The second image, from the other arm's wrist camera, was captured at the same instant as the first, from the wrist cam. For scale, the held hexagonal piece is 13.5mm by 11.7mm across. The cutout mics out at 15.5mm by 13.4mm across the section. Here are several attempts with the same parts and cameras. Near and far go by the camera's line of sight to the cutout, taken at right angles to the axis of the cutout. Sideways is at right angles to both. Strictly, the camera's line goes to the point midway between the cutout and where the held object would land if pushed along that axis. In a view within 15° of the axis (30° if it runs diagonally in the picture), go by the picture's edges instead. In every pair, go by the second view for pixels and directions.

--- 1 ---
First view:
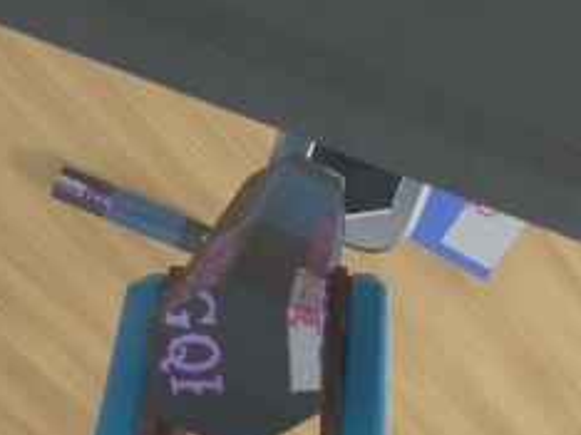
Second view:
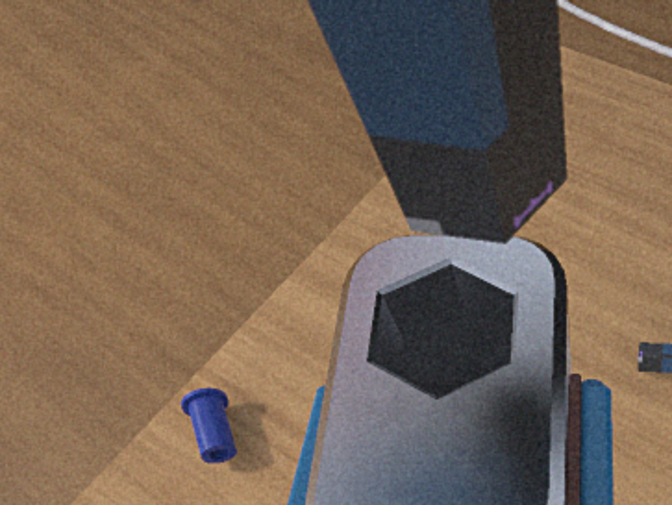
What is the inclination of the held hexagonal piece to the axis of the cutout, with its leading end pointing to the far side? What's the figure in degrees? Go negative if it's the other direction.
7
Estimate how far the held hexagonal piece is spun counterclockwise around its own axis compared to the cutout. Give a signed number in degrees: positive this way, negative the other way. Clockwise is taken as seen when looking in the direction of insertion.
21
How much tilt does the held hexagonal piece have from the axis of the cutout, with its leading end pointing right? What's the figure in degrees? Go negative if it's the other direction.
2
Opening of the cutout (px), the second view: [444, 325]
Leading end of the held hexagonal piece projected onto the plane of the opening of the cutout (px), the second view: [506, 321]

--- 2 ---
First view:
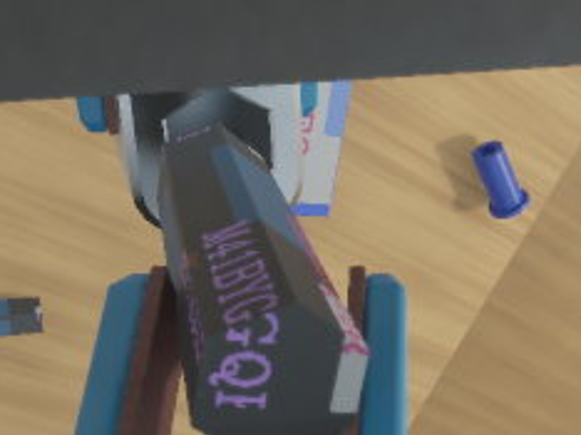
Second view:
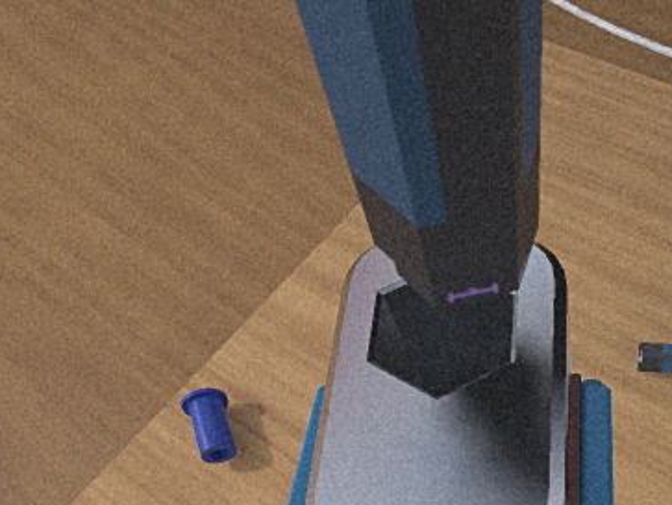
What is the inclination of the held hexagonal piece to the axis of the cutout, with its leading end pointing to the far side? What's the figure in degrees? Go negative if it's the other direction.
2
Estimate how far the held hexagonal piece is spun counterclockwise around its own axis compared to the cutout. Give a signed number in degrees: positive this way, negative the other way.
-13
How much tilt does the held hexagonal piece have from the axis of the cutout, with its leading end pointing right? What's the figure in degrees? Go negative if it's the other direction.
-4
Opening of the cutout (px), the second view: [444, 325]
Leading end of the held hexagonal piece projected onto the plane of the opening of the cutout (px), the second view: [481, 321]

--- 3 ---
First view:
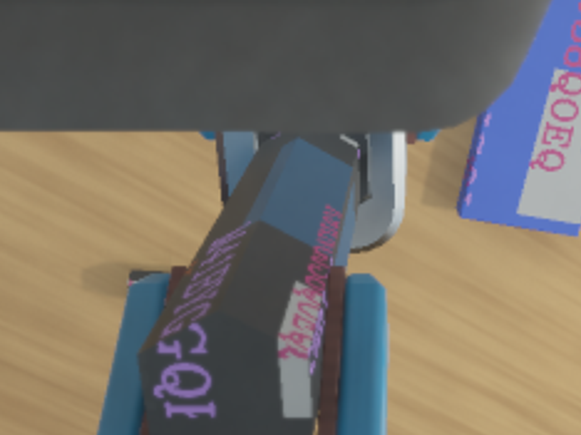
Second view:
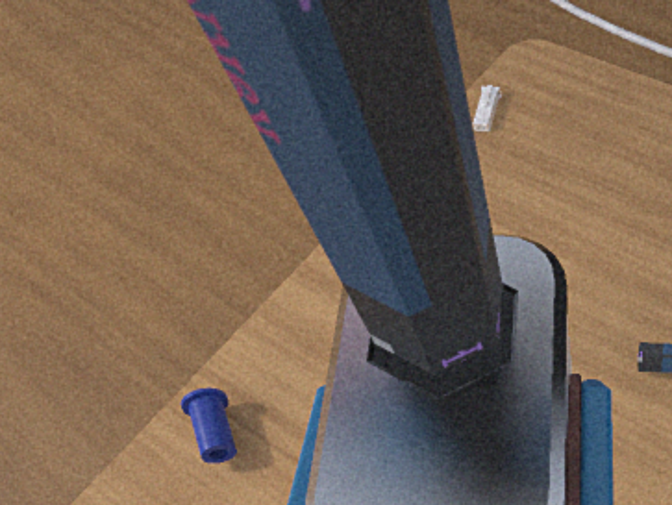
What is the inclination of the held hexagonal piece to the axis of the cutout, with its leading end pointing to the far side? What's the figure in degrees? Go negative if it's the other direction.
0
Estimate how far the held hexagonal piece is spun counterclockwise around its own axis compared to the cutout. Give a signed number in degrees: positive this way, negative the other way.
0
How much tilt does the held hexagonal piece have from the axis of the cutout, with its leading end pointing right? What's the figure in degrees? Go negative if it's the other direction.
0
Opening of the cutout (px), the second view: [444, 325]
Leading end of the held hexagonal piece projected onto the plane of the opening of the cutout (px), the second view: [444, 325]
